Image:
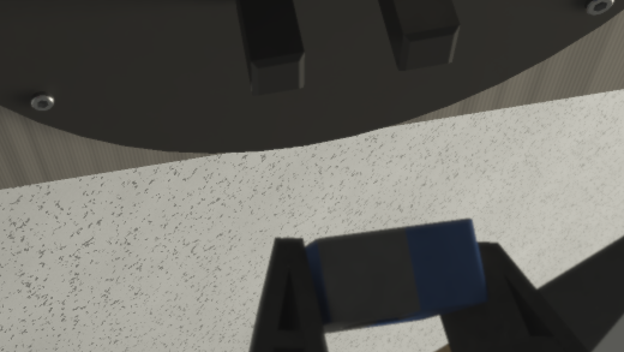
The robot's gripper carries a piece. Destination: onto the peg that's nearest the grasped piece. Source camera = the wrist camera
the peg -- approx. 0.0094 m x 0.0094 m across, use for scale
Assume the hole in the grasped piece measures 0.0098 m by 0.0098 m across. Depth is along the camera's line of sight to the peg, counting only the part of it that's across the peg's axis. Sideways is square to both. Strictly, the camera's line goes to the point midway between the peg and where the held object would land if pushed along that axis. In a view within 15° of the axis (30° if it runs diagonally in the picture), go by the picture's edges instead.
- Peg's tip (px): (278, 78)
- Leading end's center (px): (366, 243)
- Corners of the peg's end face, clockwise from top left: (257, 68), (299, 61), (299, 88), (258, 95)
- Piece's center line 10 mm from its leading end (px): (377, 305)
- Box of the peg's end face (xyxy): [257, 61, 299, 95]
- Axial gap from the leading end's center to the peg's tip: 0.038 m
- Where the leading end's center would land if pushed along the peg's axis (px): (323, 61)
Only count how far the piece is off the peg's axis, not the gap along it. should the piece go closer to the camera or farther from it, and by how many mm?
farther from the camera, 1 mm
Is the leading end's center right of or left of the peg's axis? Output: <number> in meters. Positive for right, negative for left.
0.008
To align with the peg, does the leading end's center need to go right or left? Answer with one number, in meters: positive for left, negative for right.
0.008
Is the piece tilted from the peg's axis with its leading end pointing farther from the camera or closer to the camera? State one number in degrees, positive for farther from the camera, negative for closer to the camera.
-22
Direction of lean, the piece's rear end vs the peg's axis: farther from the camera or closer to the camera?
Farther
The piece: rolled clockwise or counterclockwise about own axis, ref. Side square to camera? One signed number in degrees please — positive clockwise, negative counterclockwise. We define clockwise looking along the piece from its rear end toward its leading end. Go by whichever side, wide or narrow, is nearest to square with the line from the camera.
22
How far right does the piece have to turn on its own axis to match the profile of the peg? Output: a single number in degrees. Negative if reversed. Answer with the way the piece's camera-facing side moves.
-12
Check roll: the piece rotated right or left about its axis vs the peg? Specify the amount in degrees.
12° right
